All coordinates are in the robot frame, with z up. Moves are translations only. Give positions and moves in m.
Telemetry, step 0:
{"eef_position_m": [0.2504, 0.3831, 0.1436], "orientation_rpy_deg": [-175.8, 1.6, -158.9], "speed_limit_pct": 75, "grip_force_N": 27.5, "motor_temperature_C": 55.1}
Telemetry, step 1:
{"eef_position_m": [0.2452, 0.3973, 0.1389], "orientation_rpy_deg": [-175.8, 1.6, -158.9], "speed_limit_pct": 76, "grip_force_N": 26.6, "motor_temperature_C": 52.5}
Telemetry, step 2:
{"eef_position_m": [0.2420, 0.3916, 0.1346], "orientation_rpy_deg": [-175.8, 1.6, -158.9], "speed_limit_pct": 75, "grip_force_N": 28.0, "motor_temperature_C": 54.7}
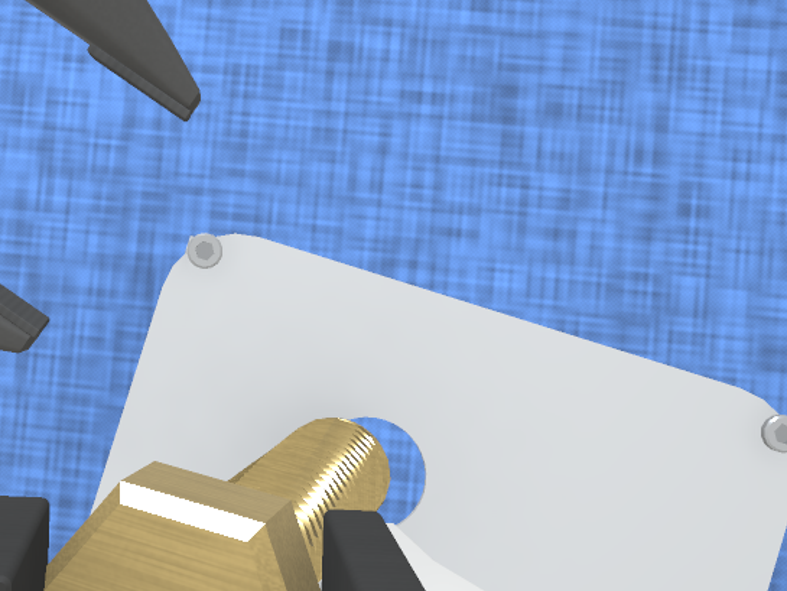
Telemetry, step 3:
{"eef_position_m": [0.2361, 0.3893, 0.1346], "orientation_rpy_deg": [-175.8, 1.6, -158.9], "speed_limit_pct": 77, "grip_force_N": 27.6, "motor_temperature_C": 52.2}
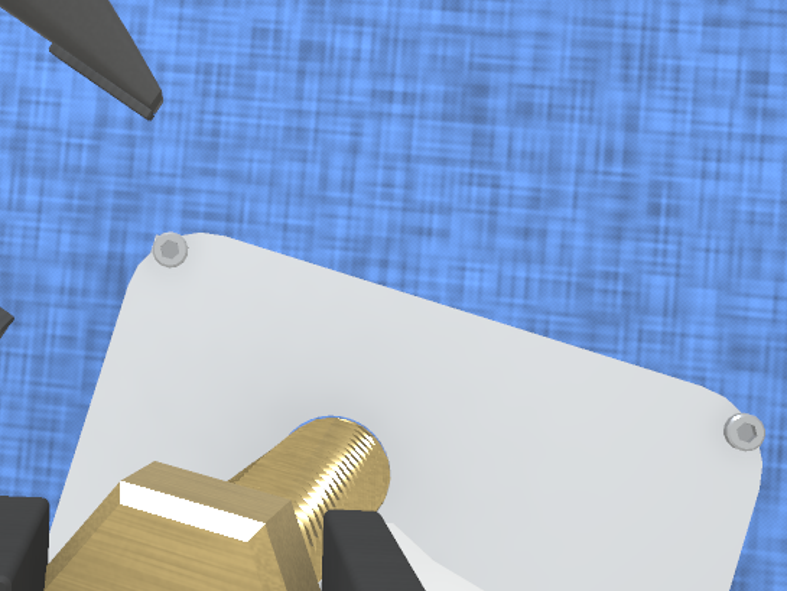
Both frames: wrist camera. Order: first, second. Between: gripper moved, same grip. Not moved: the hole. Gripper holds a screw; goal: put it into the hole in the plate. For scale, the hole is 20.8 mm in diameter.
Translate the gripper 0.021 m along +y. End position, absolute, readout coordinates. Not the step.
[0.2361, 0.4103, 0.1346]

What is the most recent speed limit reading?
77%
